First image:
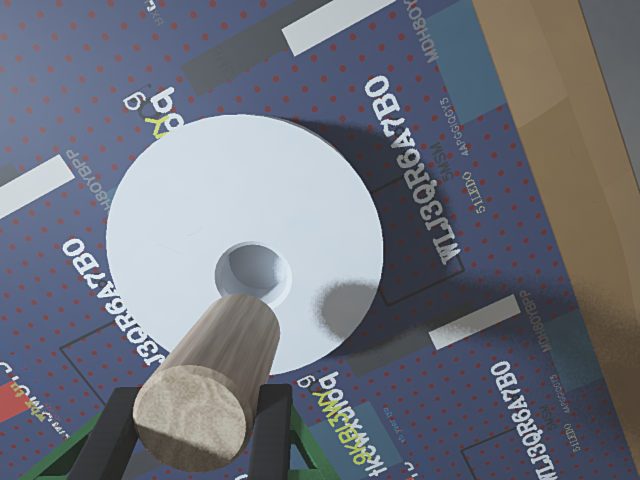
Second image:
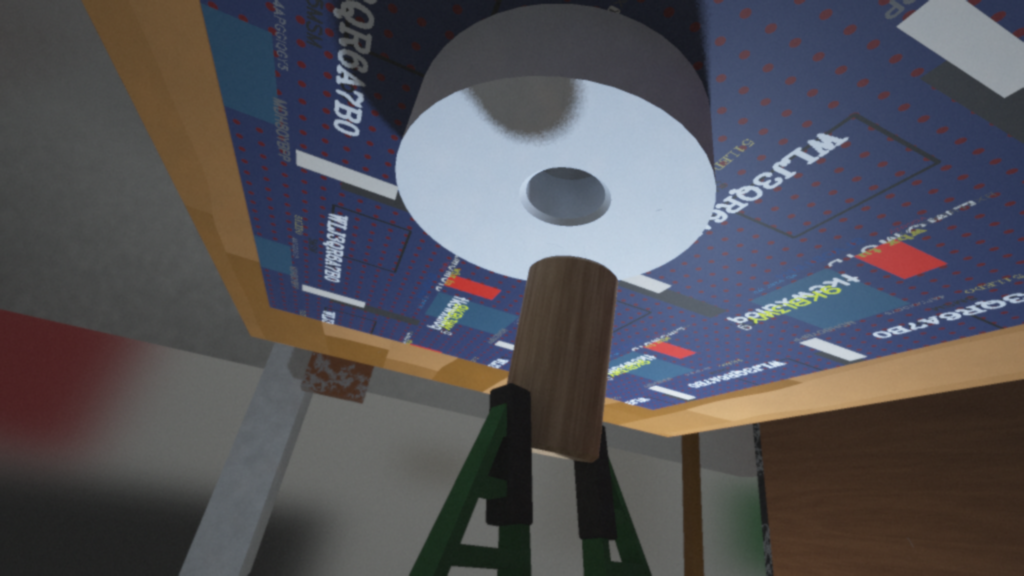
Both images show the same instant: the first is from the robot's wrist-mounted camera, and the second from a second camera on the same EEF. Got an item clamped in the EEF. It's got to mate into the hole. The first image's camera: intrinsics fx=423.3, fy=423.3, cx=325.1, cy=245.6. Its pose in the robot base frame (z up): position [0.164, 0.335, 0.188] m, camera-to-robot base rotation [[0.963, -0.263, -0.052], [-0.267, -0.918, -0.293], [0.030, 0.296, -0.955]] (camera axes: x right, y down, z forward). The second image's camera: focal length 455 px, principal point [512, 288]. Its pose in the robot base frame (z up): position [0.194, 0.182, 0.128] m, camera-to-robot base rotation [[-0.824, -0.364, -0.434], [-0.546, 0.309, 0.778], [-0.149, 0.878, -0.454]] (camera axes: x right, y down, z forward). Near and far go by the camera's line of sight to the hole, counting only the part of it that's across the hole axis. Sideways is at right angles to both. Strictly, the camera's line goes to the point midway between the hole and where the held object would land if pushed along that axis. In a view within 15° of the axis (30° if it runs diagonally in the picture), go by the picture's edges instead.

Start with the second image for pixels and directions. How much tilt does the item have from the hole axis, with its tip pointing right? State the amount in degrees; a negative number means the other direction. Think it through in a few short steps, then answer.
Tip at [573, 274]
50 mm back along its center line: [546, 449]
If it were straight, that would be at [555, 449]
The difference has a component of 8.8 px left
At about 4.01 px/mm, that's 8.8 / 4.01 = 2.2 mm
Its back end leans asin(2.2 / 50) = 3° that way, so its tip points right
So: 3
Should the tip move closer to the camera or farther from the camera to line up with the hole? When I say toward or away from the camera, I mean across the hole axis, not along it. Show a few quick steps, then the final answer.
The second image: tip at [573, 274], hole at [564, 199]
The first image: tip at [241, 330], hole at [253, 278]
Let g be the gap along the axis, d the offset away from the second image's camera, and s the offset to the right in the second image
s ≈ 5.3 mm
In the second image it looks 21.3 mm out along the axis: 0.78 g + 0.63 d - 0.01 s = 21.3
In the first image it looks 2.1 mm across the axis (right is positive): -0.96 d - 0.29 s = 2.1
Solving: g = 30.4 mm, d = -3.8 mm
So: Farther
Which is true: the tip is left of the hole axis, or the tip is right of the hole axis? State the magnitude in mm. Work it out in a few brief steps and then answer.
Tip at [573, 274], hole at [564, 199]
Gap along the axis ≈ 30.5 mm
Pushed straight in, it lands at [581, 193]
Its miss has a component of 16.2 px right
Scale that way ≈ 3.04 px/mm
Offset = 16.2 / 3.04 = 5.3 mm
So: Right, 5.3 mm
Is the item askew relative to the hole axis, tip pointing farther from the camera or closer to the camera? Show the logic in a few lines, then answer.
Tip at [573, 274]
50 mm back along its center line: [546, 449]
If it were straight, that would be at [555, 449]
The difference has a component of 3.0 px farther from the camera
At about 0.61 px/mm, that's 3.0 / 0.61 = 4.9 mm
Its back end leans asin(4.9 / 50) = 6° that way, so its tip points closer to the camera
So: Closer
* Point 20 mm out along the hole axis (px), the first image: [245, 299]
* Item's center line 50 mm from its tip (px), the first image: [192, 422]
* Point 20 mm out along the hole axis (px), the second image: [558, 249]
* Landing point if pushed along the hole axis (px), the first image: [253, 293]
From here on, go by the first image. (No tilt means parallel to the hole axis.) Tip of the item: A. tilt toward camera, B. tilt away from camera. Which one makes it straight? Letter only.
A
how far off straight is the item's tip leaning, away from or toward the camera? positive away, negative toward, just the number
+4°
